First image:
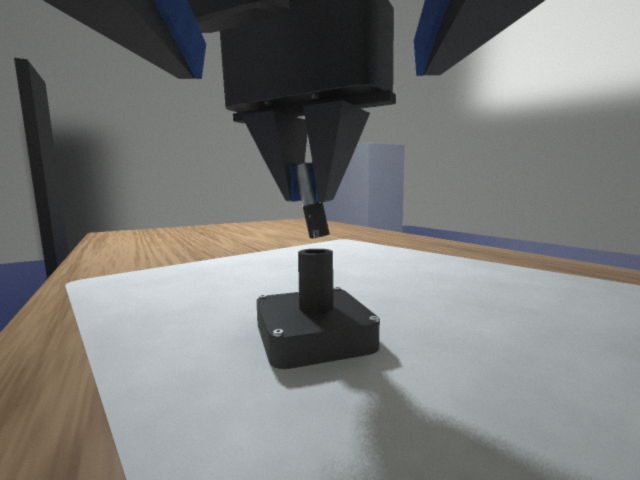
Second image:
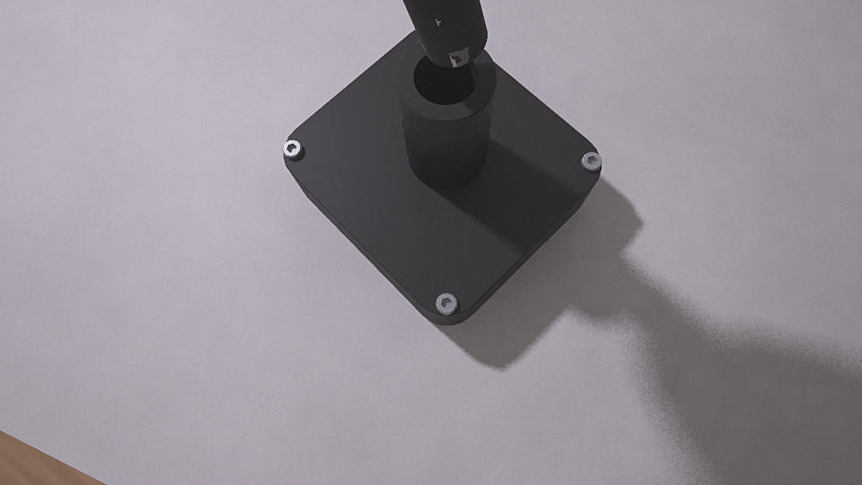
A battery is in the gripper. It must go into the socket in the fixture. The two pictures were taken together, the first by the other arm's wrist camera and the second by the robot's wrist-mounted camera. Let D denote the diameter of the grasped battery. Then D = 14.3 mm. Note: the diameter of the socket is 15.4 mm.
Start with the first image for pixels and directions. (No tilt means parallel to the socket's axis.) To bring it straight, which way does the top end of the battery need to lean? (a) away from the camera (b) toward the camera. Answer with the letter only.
b
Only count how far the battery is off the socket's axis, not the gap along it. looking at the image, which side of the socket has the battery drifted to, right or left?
right
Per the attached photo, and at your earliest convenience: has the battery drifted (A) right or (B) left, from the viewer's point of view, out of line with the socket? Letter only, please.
A
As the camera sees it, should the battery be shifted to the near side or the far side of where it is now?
the near side
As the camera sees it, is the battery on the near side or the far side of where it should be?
the far side
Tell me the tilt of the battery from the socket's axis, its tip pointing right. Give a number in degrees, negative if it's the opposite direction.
11
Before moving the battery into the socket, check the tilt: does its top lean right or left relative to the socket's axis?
left
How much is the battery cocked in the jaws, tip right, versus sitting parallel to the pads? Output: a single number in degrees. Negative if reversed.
13
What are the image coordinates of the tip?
(319, 236)
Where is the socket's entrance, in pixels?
(315, 251)
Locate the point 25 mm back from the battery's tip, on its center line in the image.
(312, 201)
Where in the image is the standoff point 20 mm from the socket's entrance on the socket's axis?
(314, 222)
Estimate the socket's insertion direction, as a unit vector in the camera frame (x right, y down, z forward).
[0.01, 0.99, 0.16]
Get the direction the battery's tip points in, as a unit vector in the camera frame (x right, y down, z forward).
[0.21, 0.98, 0.05]
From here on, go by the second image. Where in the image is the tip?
(455, 40)
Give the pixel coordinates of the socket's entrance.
(445, 76)
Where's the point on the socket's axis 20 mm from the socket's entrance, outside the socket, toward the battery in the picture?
(445, 18)
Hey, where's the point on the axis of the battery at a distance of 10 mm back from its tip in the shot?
(445, 9)
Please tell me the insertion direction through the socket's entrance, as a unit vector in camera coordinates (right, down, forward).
[0.03, 0.29, 0.96]
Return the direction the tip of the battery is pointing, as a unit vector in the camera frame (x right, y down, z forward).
[0.26, 0.28, 0.92]
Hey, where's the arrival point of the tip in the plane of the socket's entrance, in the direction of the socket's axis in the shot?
(455, 67)
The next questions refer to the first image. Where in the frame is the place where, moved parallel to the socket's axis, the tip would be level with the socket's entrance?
(320, 251)
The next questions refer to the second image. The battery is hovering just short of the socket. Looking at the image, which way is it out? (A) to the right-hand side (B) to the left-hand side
A
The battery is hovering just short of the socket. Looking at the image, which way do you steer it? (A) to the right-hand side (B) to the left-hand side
B
